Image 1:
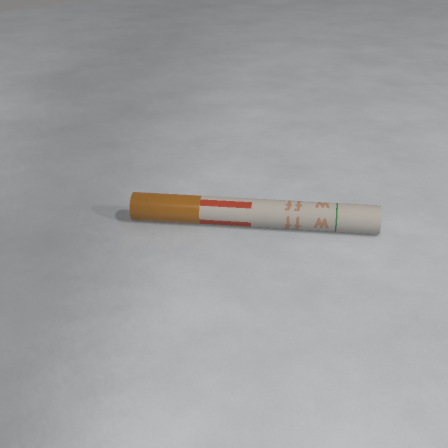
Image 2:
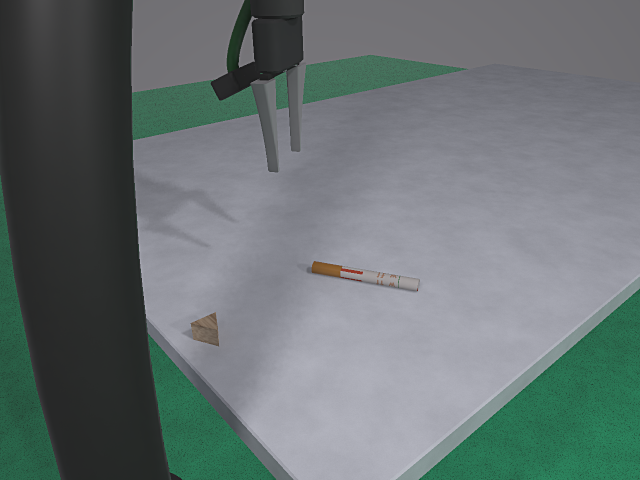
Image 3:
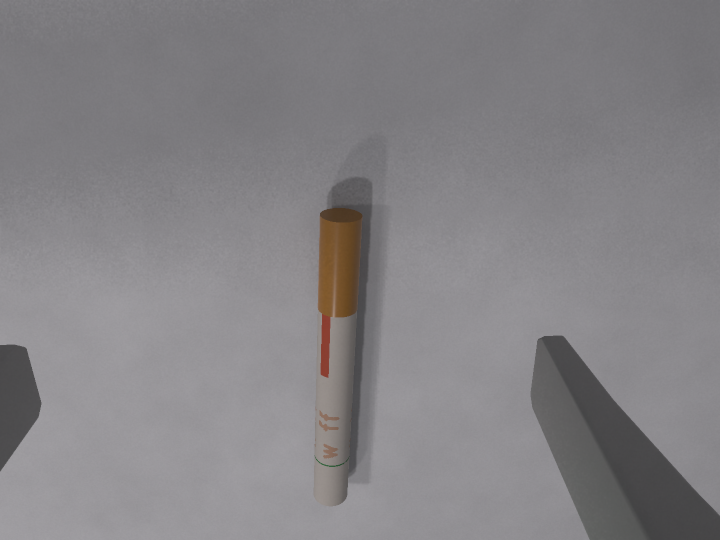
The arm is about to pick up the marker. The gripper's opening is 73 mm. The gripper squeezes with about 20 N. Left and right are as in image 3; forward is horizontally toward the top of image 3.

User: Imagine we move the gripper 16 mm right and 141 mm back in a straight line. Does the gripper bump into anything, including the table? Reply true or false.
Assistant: false
